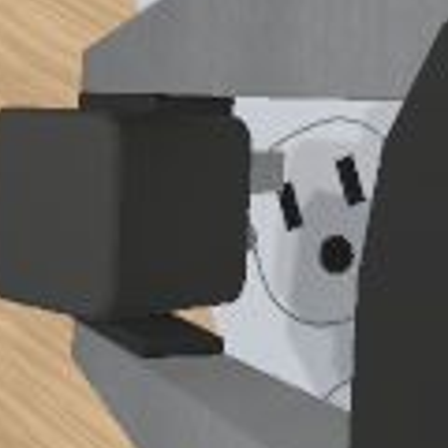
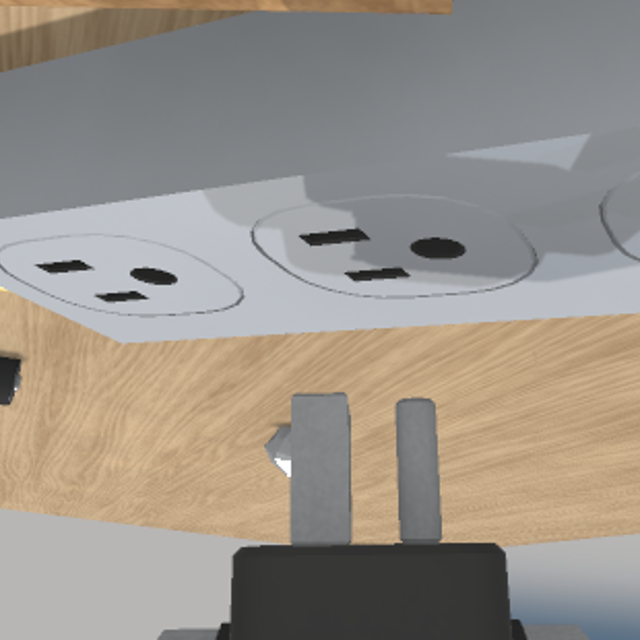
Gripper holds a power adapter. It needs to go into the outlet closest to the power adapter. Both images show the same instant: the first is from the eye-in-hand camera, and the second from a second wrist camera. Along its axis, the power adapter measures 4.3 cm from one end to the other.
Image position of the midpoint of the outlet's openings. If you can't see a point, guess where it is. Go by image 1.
[327, 221]

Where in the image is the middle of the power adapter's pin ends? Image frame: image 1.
[249, 201]

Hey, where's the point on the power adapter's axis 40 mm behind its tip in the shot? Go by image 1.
[59, 209]

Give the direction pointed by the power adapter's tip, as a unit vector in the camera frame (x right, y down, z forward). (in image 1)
[0.71, -0.02, 0.70]

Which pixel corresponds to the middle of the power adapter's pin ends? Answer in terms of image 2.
[365, 400]

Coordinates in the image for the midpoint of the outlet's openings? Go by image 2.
[393, 253]

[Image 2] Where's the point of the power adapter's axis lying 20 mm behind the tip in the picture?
[369, 588]

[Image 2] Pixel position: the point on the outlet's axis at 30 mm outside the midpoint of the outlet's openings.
[376, 511]

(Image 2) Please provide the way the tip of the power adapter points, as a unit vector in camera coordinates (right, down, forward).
[-0.01, -0.91, 0.41]

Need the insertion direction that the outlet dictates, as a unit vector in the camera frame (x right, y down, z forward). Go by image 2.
[0.09, -0.87, 0.48]

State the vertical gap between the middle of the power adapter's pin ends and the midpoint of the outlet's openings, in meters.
0.0174 m

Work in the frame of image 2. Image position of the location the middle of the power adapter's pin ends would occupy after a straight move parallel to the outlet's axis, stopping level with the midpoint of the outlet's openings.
[376, 263]

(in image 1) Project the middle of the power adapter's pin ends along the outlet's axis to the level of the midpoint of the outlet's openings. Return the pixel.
[308, 207]

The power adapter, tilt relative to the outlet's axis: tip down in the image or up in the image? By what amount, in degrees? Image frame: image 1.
up, 6 degrees

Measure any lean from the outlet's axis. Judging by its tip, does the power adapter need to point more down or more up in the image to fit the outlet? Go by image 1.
down

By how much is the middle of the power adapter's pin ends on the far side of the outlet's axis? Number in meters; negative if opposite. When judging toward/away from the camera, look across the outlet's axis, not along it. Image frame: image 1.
0.0039

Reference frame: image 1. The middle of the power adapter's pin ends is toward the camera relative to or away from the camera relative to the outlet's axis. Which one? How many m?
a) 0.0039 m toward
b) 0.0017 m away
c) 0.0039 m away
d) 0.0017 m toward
c

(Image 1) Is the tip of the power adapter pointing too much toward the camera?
Yes

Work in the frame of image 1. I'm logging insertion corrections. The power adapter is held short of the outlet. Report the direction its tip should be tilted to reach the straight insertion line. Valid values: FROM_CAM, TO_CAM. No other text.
FROM_CAM

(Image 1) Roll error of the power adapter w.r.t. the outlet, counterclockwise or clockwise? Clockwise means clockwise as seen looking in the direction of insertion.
clockwise
